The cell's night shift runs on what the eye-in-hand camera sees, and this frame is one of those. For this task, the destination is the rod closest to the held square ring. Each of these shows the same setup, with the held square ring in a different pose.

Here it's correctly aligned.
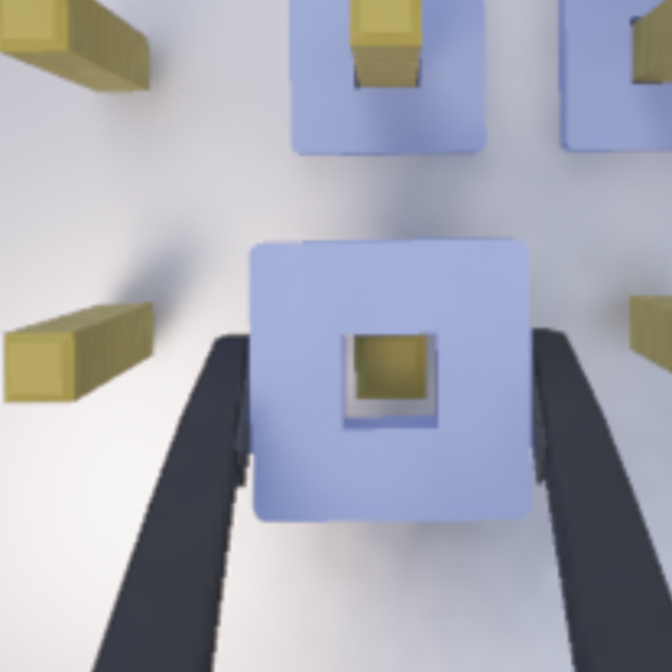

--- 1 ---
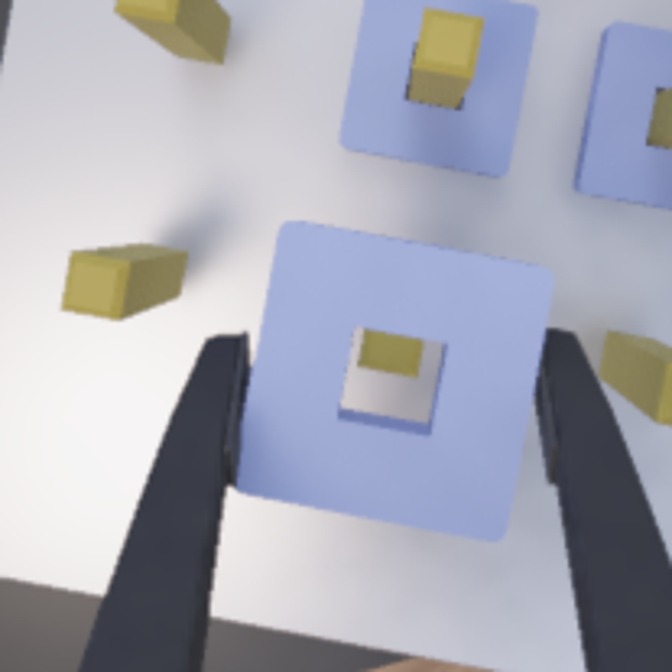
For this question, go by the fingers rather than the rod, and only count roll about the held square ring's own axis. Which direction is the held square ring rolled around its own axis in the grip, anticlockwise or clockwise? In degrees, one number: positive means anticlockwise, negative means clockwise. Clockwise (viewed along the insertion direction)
-11
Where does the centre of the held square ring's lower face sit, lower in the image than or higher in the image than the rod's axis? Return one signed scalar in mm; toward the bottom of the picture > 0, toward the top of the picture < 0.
0.0
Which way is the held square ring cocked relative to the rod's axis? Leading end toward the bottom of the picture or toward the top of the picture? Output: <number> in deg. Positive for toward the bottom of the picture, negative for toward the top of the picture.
0
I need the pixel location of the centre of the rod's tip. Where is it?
(392, 343)
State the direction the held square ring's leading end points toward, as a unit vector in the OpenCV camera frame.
[0.01, -0.02, 1.00]

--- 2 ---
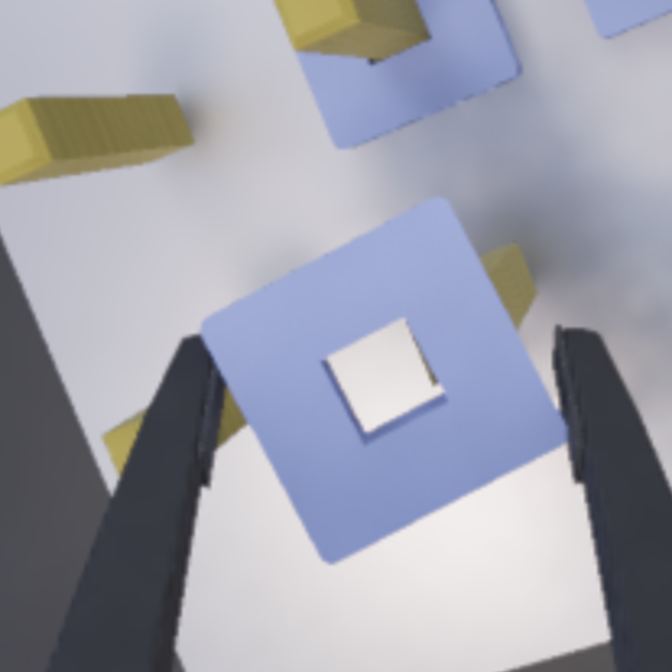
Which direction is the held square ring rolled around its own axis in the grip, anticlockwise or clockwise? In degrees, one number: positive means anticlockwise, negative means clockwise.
27
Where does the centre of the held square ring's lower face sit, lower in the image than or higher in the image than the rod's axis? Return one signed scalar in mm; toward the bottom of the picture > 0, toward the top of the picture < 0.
3.2
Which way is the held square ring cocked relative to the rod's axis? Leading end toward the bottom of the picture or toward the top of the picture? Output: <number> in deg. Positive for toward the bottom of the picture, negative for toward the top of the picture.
6
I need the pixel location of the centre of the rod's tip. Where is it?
(450, 343)
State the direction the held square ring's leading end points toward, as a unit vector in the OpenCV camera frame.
[0.01, -0.02, 1.00]

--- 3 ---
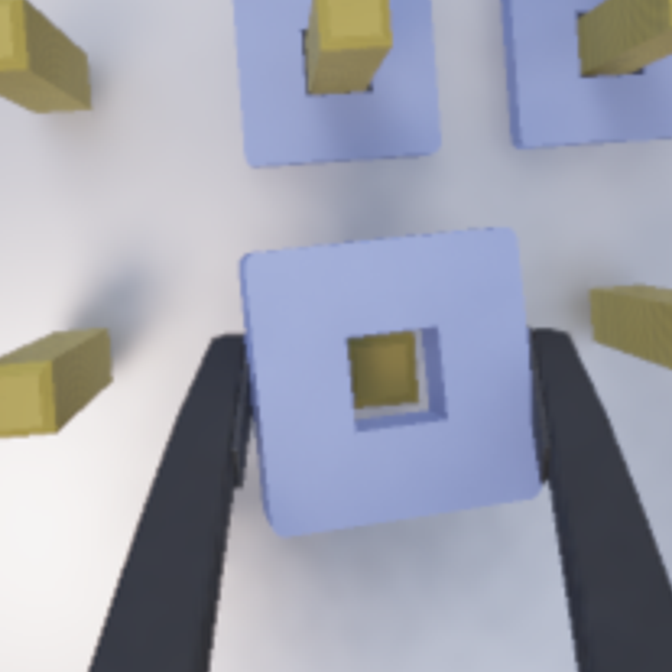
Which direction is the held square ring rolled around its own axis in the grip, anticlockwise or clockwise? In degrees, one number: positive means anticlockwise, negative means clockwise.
5
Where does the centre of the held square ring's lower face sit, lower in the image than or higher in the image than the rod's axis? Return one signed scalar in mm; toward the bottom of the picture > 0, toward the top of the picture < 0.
-0.5
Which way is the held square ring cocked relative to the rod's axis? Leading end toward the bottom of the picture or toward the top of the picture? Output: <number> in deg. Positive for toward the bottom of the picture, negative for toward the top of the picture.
1
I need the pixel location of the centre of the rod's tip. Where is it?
(381, 371)
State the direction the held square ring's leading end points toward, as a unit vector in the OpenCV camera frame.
[-0.20, 0.01, 0.98]
